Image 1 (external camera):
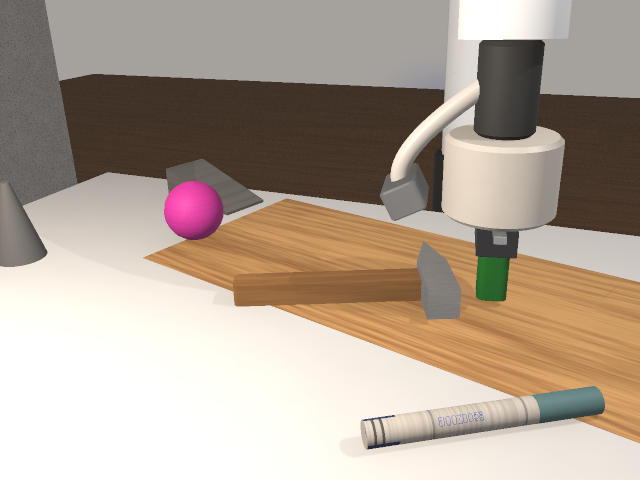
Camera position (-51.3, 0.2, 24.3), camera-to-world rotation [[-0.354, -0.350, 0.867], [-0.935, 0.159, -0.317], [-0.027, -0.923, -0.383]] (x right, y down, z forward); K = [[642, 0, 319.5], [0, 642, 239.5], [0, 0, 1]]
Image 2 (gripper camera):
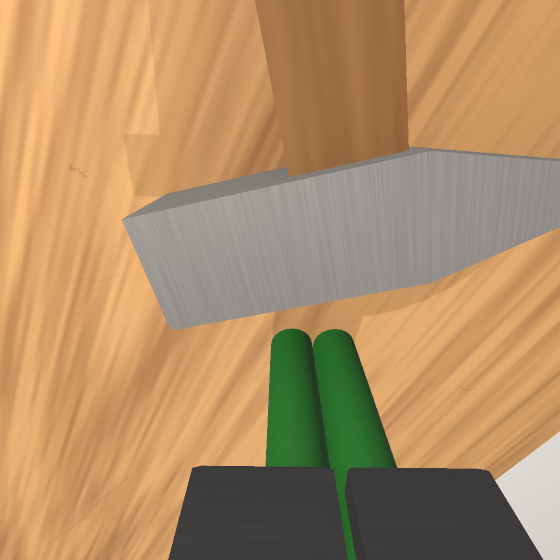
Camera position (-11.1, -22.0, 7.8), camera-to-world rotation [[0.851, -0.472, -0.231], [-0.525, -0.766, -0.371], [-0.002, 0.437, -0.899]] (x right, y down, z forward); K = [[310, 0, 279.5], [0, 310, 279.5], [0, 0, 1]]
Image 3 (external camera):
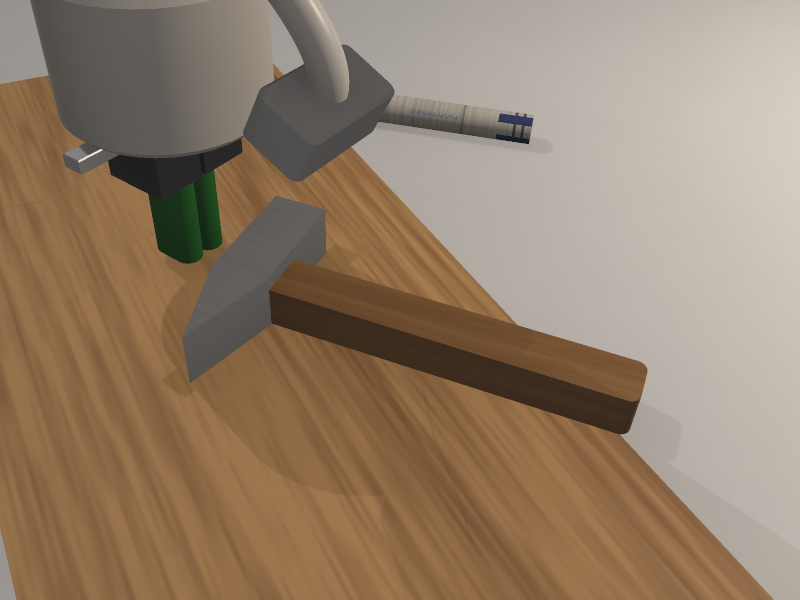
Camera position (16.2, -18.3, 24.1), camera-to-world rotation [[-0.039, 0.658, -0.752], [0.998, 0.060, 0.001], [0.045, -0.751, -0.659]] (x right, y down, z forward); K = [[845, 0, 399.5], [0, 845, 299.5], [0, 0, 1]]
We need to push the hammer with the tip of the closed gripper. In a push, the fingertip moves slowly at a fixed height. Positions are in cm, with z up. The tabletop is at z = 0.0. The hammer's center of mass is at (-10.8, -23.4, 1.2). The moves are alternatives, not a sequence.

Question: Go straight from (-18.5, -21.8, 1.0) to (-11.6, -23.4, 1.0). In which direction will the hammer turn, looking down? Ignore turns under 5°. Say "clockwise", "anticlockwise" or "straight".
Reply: straight

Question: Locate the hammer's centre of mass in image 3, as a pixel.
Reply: (277, 279)

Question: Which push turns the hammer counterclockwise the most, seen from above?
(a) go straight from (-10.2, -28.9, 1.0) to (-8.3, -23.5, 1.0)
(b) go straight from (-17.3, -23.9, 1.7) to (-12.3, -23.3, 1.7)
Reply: (a)
